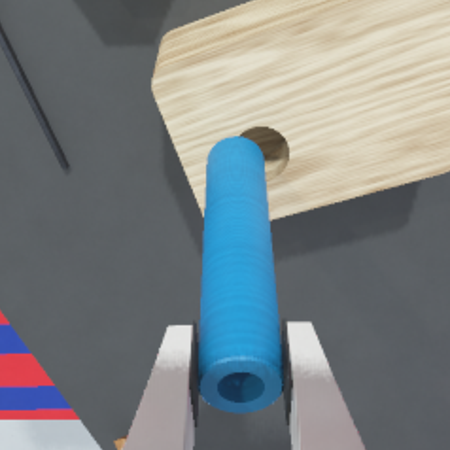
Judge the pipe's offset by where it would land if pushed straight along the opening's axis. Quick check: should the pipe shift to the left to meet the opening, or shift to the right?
It should shift to the right.
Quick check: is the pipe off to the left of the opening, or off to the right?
It's off to the left.
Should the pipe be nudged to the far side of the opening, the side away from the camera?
No
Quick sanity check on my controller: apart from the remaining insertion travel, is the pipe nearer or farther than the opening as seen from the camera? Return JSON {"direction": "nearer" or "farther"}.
{"direction": "farther"}
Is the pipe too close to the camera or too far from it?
Too far
